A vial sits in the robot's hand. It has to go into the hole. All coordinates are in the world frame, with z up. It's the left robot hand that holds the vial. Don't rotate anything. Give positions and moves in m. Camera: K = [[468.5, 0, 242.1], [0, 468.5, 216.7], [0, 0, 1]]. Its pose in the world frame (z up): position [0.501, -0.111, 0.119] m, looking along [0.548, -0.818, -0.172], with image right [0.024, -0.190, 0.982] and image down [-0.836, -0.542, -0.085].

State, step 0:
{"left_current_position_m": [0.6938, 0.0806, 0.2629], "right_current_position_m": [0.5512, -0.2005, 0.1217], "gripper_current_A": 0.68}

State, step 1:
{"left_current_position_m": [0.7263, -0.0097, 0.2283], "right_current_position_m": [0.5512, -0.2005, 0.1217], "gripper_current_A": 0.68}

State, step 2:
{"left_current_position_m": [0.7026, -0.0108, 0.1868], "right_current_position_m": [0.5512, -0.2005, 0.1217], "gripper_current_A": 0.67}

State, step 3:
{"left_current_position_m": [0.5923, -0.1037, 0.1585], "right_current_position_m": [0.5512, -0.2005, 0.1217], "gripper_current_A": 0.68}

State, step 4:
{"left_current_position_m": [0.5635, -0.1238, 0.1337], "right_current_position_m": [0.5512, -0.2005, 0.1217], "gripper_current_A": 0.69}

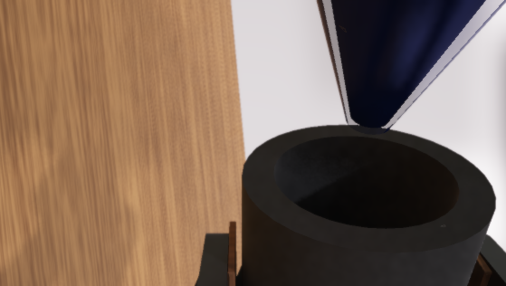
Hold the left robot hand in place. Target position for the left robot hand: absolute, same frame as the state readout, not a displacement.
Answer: [0.5635, -0.1238, 0.1337]

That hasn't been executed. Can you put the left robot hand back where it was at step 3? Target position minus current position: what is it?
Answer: [0.0288, 0.0201, 0.0248]
